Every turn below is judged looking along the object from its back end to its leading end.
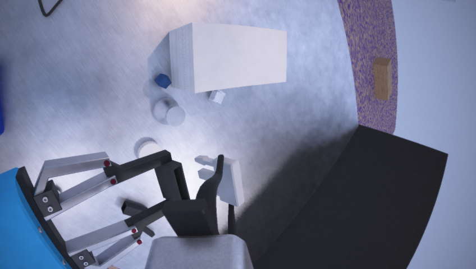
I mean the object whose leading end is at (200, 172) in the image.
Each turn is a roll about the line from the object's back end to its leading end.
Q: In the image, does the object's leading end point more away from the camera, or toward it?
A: Away
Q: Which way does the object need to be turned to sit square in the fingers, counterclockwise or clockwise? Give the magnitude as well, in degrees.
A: Counterclockwise, 10 degrees
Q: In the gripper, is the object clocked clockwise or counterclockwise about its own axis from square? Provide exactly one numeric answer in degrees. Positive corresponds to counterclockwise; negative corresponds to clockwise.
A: -10
